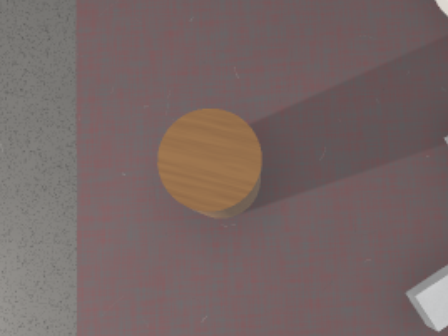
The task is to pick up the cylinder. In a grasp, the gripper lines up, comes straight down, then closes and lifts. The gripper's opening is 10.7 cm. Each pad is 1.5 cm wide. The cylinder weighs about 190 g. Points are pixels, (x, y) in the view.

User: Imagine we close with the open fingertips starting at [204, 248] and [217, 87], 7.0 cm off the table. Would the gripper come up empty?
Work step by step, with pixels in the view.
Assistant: Way in: clear.
The fingers overlap it by 3.5 cm from their tips.
Width at the pads: 6.1 cm
Once gripped, the pads press on it head-on.
Weight: about 190 g
Center of mass: [216, 170], 0.2 cm horizontally from the middle of where it's gripped
The pads can hold that.
Answer: No
